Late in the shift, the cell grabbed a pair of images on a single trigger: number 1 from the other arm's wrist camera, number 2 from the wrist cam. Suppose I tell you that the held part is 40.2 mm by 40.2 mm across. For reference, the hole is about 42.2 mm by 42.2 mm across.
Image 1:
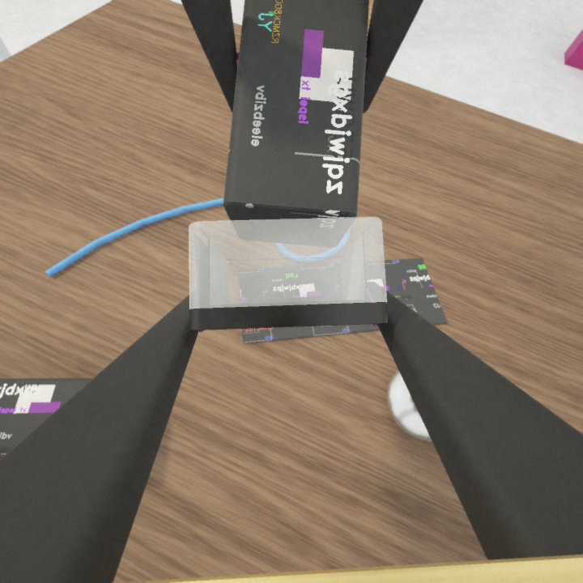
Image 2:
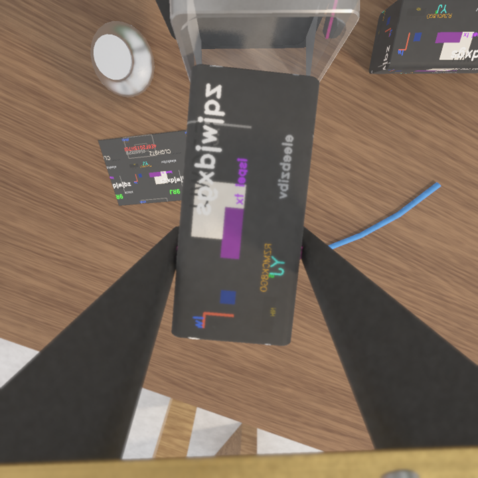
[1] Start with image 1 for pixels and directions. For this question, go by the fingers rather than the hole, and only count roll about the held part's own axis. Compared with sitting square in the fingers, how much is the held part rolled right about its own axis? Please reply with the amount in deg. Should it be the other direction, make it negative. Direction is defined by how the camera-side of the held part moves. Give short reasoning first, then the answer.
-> Across its leading end, its midline runs from (233, 224) to (344, 234)
Square in the fingers, that would run from (233, 224) to (344, 234)
So it's rolled about 0°
Answer: 0
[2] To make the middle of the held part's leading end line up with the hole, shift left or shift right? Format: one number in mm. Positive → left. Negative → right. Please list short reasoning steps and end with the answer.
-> Leading end at (289, 229), hole at (285, 243)
Gap along the axis ≈ 6.9 mm
Pushed straight in, it lands at (289, 249)
Its miss has a component of 4.1 px right
Scale that way ≈ 2.98 px/mm
Offset = 4.1 / 2.98 = 1.4 mm
Answer: 1.4
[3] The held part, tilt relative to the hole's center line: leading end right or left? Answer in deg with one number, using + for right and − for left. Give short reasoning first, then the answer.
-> Leading end at (289, 229)
50 mm back along its center line: (299, 97)
If it were straight, that would be at (284, 96)
The difference has a component of 15.5 px right
At about 2.73 px/mm, that's 15.5 / 2.73 = 5.7 mm
Its rear end leans asin(5.7 / 50) = 7° that way, so its leading end points left
Answer: -7
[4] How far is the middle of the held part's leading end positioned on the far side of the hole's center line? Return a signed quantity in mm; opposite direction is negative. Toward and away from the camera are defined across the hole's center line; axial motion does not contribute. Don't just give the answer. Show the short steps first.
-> Image 1: leading end at (289, 229), hole at (285, 243)
Image 2: leading end at (252, 99), hole at (257, 68)
Let g be the gap along the axis, d the offset away from image 1's camera, and s the offset to the right in image 1
s ≈ 1.4 mm
In image 1 it looks 4.8 mm out along the axis: 0.97 g - 0.25 d = 4.8
In image 2 it looks 9.6 mm out along the axis: 0.88 g + 0.47 d - 0.06 s = 9.6
Solving: g = 6.9 mm, d = 7.6 mm
Answer: 7.6
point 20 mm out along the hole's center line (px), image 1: (283, 184)
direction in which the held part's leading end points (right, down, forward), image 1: [-0.08, 0.99, -0.11]
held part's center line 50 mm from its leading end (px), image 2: (239, 232)
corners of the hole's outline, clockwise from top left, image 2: (184, 23), (344, 22), (302, 95), (203, 97)
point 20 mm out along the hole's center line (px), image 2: (258, 128)
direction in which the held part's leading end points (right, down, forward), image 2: [0.09, -0.99, -0.08]
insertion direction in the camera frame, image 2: [-0.02, -1.00, -0.07]
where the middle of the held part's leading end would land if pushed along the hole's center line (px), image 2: (251, 79)
